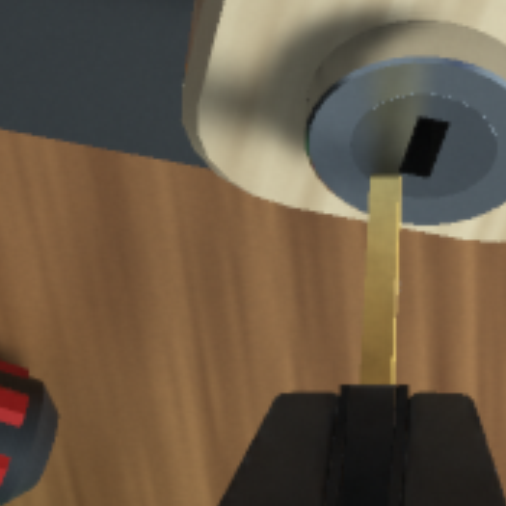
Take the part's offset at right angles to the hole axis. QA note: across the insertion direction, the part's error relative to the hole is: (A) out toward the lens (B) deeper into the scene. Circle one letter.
B
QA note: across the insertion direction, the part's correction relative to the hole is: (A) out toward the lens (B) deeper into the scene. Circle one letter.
A
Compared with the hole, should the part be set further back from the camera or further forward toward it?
Further forward
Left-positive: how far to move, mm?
-3.2 mm
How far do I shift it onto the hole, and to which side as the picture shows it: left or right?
3.2 mm to the right
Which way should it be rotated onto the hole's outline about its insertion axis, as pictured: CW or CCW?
CW
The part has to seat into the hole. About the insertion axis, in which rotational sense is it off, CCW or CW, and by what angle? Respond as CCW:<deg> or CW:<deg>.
CCW:15
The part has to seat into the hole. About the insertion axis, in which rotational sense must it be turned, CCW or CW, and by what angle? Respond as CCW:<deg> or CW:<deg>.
CW:15
